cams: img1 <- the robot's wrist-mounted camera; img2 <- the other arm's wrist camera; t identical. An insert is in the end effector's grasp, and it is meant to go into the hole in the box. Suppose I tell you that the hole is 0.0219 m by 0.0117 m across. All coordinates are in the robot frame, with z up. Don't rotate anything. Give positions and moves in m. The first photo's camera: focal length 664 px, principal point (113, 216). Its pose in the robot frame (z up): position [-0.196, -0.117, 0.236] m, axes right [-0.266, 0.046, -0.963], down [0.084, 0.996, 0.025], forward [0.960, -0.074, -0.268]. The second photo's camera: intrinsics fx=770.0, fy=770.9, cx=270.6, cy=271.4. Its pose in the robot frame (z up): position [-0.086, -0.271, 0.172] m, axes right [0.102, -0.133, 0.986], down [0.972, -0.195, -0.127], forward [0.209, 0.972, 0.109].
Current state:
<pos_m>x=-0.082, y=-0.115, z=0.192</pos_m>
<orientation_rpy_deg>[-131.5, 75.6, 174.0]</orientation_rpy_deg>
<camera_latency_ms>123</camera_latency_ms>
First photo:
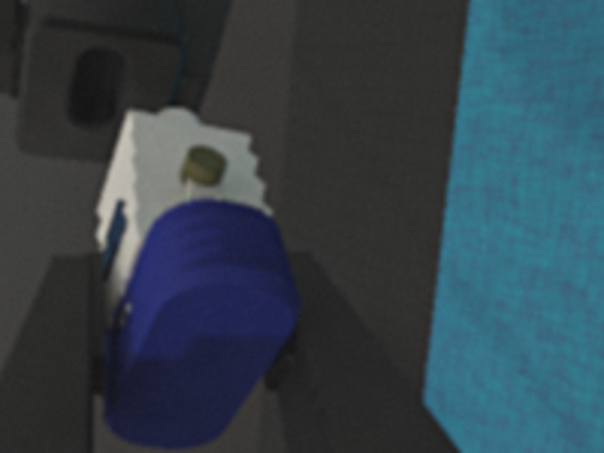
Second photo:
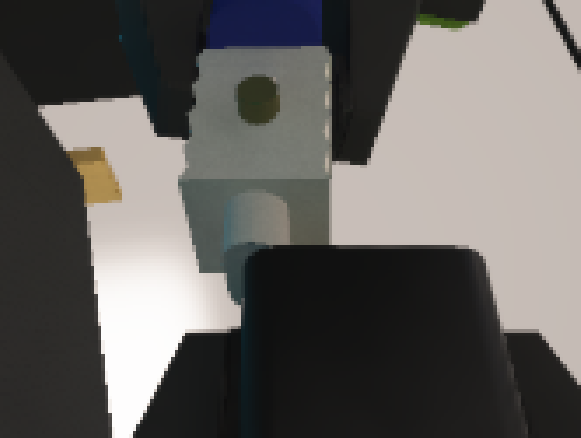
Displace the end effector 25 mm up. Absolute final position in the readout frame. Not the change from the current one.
x=-0.082, y=-0.115, z=0.217
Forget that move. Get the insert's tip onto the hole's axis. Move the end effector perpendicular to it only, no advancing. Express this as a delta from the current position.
x=-0.002, y=-0.005, z=0.016
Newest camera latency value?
123 ms
